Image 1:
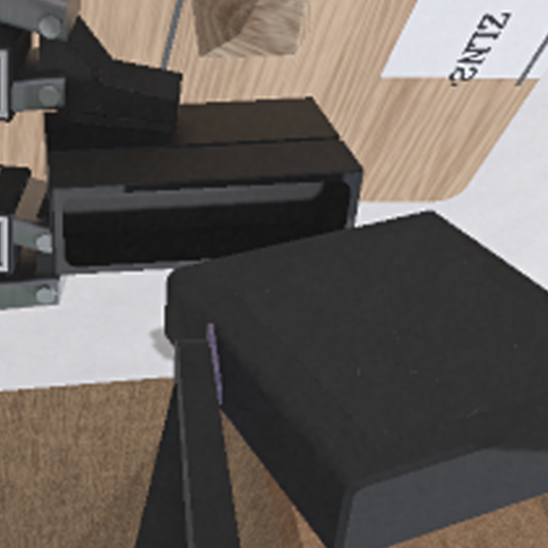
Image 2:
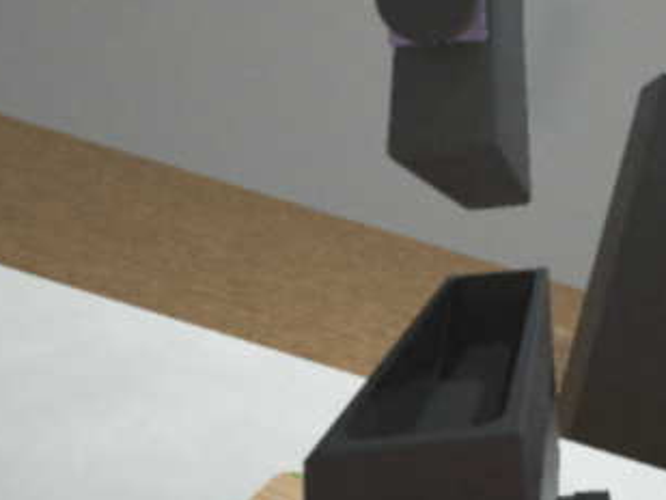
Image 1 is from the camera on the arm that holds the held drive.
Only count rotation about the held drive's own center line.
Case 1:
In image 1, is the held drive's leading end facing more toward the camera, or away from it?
Away
